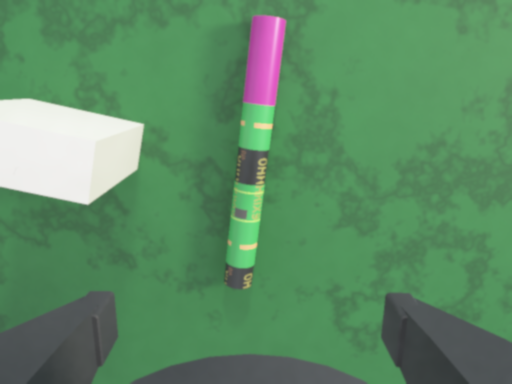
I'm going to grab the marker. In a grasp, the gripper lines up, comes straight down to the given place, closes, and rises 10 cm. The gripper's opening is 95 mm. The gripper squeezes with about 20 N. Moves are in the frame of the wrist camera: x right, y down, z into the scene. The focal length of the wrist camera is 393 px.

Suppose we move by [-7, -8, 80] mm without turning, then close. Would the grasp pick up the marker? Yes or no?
Yes

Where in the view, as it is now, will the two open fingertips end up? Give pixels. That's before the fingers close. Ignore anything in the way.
[154, 255] and [323, 256]

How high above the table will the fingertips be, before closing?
7 mm

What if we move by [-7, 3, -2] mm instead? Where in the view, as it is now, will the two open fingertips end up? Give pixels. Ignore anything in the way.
[95, 326] and [365, 327]

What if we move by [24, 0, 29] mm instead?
[196, 293] and [416, 295]
